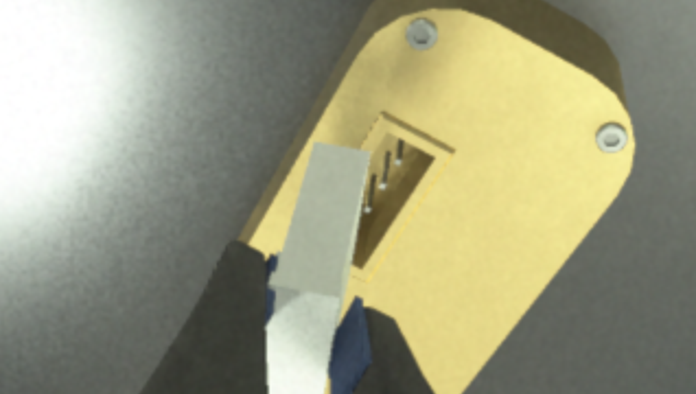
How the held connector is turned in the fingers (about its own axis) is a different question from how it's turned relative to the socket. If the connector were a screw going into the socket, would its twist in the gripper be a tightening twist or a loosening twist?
It would be a loosening twist of 20 degrees.
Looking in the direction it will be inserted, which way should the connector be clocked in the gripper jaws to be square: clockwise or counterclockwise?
Clockwise
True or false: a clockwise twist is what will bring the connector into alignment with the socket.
True
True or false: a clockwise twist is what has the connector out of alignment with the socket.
False
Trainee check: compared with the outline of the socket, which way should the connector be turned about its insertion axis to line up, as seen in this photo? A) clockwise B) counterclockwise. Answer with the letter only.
A
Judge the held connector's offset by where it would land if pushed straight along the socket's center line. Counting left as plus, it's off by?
5 mm
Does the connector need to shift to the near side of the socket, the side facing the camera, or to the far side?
far
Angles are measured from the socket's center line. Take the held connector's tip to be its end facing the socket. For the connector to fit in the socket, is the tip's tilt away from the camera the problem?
No
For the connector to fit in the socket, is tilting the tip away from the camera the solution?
Yes
